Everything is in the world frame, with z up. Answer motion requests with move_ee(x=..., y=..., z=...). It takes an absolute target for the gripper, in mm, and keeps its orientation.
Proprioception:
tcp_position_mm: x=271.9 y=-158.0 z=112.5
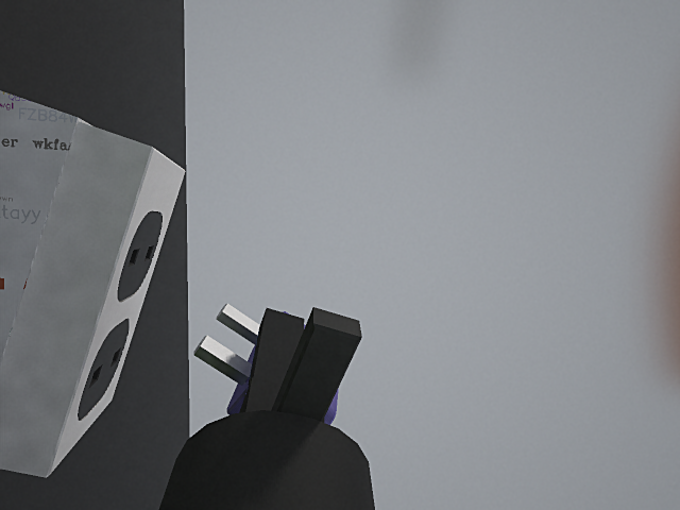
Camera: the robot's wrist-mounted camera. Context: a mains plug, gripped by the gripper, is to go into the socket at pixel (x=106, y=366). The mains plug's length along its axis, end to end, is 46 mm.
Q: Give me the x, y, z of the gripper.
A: x=271.9 y=-158.0 z=112.5
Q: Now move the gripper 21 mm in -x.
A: move_ee(x=250.9, y=-158.0, z=112.5)
